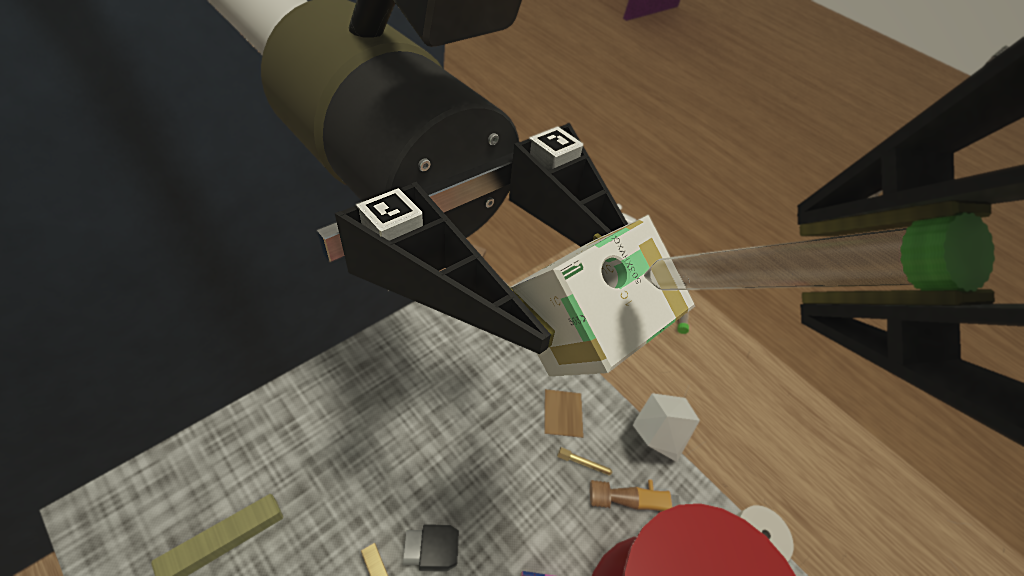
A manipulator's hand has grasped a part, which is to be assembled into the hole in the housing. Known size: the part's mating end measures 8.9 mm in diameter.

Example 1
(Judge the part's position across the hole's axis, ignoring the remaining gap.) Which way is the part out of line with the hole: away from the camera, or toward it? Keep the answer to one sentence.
It is out of line away from the camera.

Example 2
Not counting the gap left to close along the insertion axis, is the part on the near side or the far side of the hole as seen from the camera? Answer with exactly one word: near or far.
far

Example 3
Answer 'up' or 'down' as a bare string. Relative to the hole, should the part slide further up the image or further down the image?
up

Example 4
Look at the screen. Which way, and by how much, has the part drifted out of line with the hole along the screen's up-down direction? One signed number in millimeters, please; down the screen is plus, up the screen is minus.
+3.8 mm

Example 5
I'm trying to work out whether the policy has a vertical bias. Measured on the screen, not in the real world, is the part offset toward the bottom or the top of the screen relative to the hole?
Bottom

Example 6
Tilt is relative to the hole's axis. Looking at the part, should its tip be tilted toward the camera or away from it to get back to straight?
toward

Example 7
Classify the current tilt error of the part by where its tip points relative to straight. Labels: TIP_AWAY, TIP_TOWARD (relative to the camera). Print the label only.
TIP_AWAY

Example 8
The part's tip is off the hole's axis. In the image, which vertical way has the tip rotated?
Up

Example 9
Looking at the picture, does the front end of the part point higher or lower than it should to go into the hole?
higher
